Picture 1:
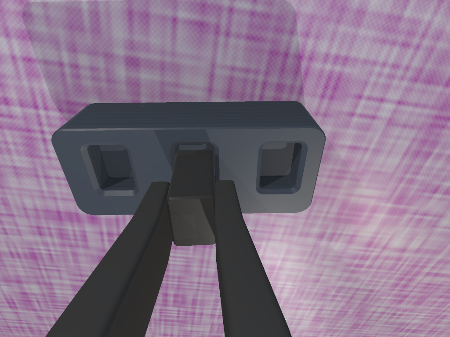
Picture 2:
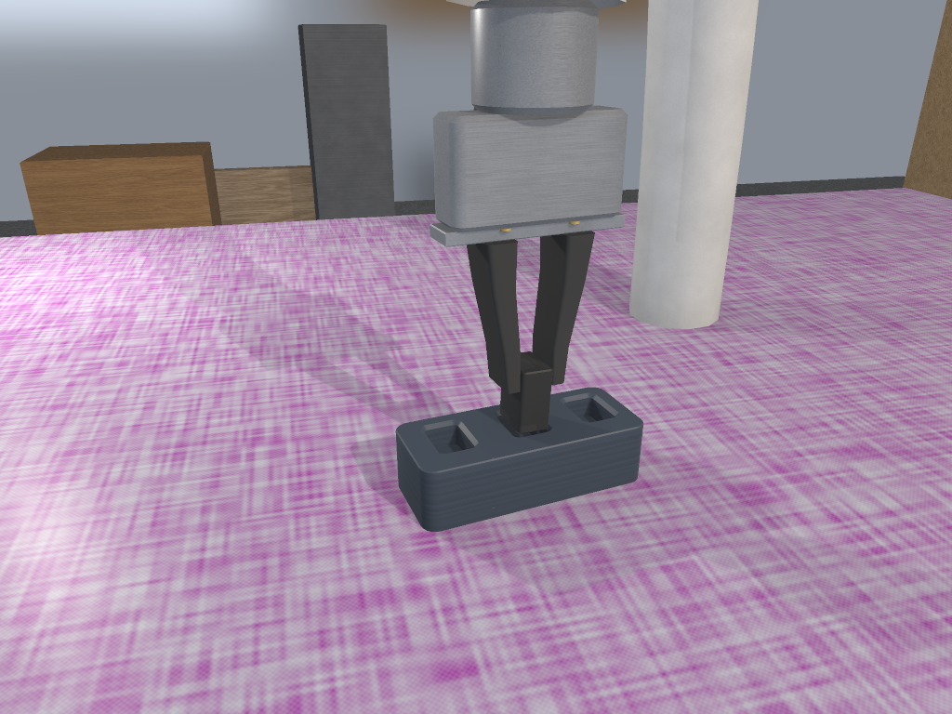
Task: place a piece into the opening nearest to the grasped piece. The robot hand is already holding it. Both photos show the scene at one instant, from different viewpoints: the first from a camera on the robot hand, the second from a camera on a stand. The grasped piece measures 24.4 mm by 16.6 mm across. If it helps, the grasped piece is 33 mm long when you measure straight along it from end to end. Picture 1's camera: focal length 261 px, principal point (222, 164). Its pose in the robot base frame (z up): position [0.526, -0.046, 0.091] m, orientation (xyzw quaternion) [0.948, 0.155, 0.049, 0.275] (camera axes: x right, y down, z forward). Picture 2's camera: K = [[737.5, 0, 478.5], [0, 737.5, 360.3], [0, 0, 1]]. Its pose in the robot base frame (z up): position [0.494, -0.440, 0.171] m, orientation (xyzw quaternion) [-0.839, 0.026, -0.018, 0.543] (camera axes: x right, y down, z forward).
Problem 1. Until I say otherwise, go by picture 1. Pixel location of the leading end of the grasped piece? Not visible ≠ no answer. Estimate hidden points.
(196, 172)
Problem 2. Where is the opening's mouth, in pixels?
(195, 170)
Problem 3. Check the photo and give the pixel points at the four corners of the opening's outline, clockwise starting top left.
(173, 146), (214, 145), (215, 191), (179, 192)
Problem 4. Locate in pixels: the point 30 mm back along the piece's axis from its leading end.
(193, 218)
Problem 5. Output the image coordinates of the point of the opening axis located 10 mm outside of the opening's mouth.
(194, 183)
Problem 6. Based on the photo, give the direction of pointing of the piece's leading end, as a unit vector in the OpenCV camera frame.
[-0.05, -0.54, 0.84]
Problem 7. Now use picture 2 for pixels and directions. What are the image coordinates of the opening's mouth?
(521, 421)
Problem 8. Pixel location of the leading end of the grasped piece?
(523, 421)
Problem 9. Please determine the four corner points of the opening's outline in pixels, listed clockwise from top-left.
(495, 413), (526, 406), (549, 429), (516, 436)
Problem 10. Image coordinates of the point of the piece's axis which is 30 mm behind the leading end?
(527, 366)
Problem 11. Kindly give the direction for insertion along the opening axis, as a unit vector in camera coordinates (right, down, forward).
[0.00, 0.91, 0.41]
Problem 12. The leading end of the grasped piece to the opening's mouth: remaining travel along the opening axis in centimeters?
0.0 cm
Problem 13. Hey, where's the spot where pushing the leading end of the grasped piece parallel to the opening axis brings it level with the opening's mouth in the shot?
(523, 421)
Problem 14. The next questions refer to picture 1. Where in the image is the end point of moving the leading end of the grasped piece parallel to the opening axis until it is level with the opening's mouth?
(196, 172)
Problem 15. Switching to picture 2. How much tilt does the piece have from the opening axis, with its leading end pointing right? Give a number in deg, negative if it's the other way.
-2
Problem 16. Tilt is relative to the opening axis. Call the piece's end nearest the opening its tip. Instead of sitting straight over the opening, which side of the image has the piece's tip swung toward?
Left
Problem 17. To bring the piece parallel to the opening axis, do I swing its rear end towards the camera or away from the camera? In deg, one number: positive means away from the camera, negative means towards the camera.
-1
